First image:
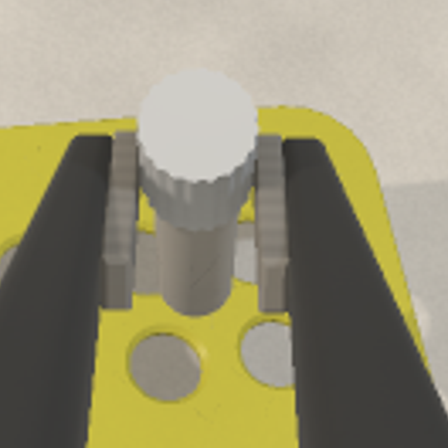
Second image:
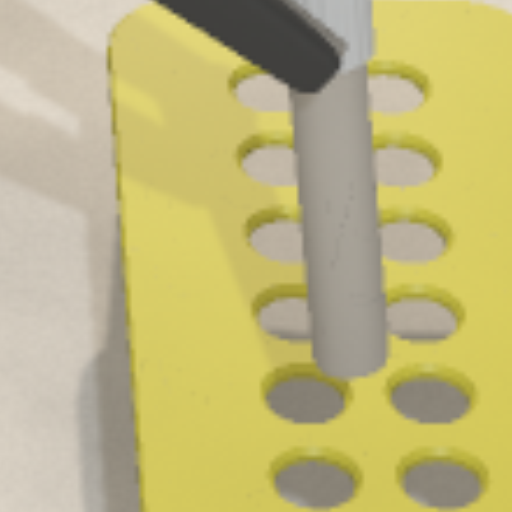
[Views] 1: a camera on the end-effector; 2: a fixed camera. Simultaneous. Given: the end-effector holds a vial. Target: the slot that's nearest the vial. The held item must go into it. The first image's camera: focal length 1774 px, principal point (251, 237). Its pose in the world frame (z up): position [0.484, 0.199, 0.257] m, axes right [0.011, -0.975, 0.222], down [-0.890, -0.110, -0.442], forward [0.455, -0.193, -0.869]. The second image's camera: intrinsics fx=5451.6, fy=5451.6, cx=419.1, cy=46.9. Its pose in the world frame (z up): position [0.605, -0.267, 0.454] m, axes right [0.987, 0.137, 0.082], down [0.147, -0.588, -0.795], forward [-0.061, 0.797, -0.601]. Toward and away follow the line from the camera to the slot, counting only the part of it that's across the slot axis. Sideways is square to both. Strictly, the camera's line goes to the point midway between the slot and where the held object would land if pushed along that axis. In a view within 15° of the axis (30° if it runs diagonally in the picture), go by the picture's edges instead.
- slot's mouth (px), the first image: (167, 363)
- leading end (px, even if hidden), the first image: (195, 283)
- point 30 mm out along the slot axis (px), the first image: (220, 252)
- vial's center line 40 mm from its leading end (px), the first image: (197, 162)
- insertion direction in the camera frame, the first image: [-0.22, 0.44, 0.87]
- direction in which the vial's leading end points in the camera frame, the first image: [-0.03, 0.29, 0.96]
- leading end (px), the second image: (351, 361)
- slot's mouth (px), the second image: (315, 477)
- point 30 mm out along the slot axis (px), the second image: (336, 259)
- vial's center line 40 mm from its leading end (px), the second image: (322, 15)
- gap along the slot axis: 16.6 mm
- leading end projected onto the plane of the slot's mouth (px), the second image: (340, 480)
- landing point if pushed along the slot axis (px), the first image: (168, 342)
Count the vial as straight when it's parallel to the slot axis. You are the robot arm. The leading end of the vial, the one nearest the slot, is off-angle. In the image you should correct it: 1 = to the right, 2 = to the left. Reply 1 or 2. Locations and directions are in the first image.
2
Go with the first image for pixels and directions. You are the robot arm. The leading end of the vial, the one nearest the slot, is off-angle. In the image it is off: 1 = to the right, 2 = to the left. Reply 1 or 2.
1
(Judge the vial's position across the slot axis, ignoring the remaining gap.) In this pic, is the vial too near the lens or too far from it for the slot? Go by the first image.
Too far
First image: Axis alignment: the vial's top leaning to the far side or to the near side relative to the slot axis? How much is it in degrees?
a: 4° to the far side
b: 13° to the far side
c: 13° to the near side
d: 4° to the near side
c
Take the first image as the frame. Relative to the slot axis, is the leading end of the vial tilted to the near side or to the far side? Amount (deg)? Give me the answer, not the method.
far side, 13°
